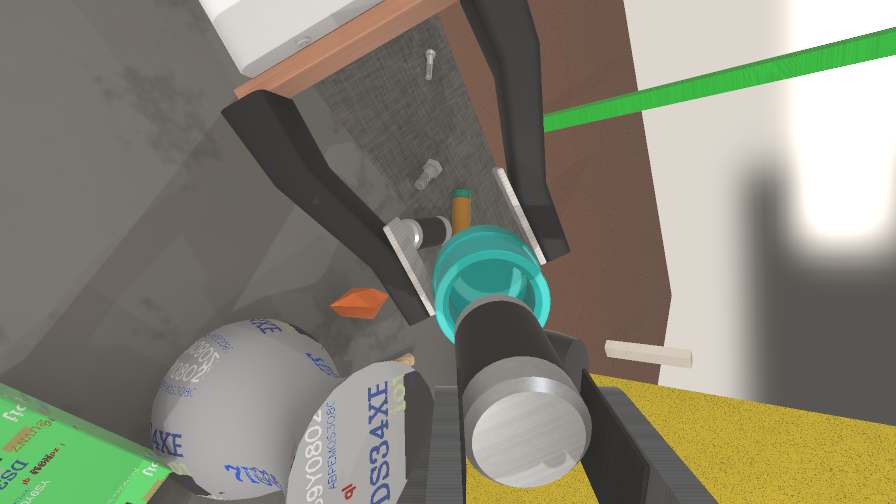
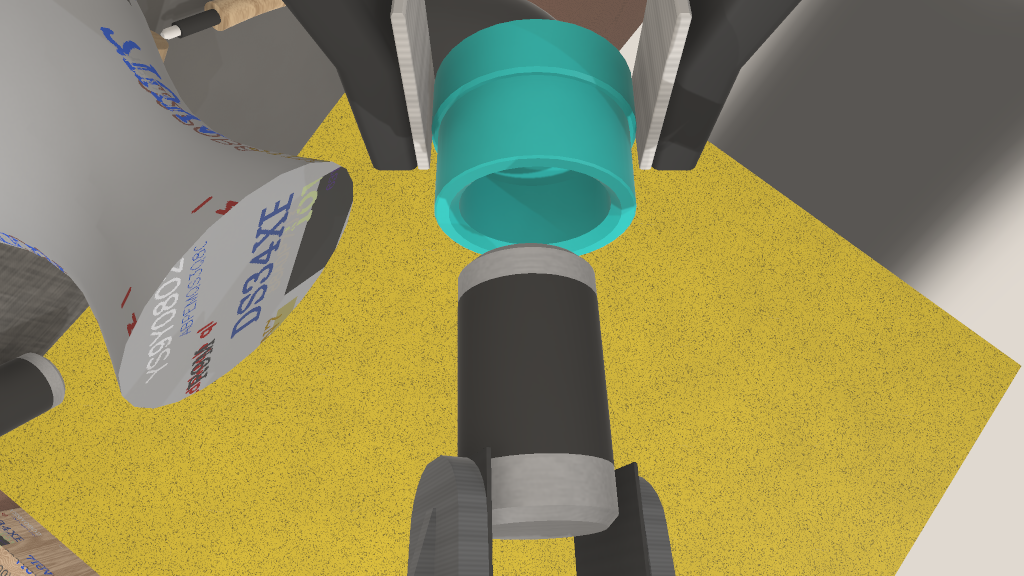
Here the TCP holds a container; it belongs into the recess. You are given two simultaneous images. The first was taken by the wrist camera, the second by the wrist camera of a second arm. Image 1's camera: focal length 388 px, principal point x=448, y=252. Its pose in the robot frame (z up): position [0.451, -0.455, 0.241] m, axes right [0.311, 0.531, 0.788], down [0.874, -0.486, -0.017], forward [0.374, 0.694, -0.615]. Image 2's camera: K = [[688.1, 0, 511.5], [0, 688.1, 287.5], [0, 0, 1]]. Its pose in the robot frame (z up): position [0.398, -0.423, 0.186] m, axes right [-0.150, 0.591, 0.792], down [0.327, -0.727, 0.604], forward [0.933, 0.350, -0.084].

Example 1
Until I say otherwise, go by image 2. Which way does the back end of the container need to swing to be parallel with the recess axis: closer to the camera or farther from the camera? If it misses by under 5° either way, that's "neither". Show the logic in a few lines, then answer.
If it were straight, the container would be seen about 64° from end-on
It's seen about 62° from end-on
Its back end leans 64 - 62 = 2° closer to the camera, so its leading end points farther from the camera
So: neither

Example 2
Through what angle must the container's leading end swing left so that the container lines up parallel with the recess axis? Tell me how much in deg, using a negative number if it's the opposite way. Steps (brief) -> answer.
Leading end at x=525, y=272
30 mm back along its center line: x=533, y=418
If it were straight, that would be at x=527, y=419
The difference has a component of 5.9 px right
At about 5.48 px/mm, that's 5.9 / 5.48 = 1.1 mm
Its back end leans asin(1.1 / 30) = 2° that way, so its leading end points left
So: -2

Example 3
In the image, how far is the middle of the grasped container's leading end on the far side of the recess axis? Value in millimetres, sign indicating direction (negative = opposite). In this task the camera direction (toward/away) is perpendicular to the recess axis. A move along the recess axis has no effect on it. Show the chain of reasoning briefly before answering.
Image 2: leading end at x=525, y=272, recess at x=534, y=216
Image 1: leading end at x=495, y=331, recess at x=492, y=305
Let g be the gap along the axis, d the offset away from image 2's camera, and s the offset to the right in image 2
s ≈ -2.0 mm
In image 2 it looks 11.1 mm out along the axis: 0.86 g + 0.52 d = 11.1
In image 1 it looks 8.2 mm out along the axis: 0.44 g + 0.87 d - 0.21 s = 8.2
Solving: g = 10.8 mm, d = 3.5 mm
So: +3.5

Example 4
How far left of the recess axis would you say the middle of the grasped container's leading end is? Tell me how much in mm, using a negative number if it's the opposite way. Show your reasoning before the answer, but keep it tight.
Leading end at x=525, y=272, recess at x=534, y=216
Gap along the axis ≈ 10.9 mm
Pushed straight in, it lands at x=525, y=225
Its miss has a component of 9.6 px left
Scale that way ≈ 4.86 px/mm
Offset = 9.6 / 4.86 = 2.0 mm
So: +2.0
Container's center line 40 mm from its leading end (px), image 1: x=519, y=411
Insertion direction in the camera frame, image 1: [0.00, -0.29, 0.96]
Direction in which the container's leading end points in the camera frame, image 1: [-0.02, -0.26, 0.97]
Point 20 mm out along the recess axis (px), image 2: x=536, y=306
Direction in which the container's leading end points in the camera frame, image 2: [-0.04, -0.89, 0.45]
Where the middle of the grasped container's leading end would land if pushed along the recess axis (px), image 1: x=491, y=316
